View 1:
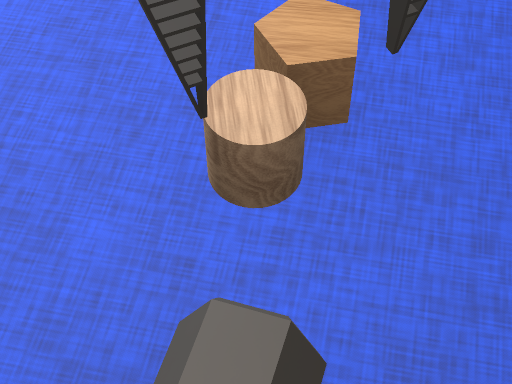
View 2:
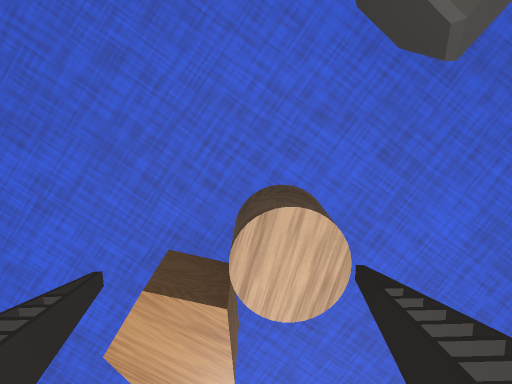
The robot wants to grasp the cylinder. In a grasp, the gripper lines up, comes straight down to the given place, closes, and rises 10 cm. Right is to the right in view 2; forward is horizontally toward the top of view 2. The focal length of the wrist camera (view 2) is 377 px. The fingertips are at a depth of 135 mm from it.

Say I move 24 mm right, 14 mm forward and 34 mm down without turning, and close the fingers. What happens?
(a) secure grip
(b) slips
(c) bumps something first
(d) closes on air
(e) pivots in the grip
a
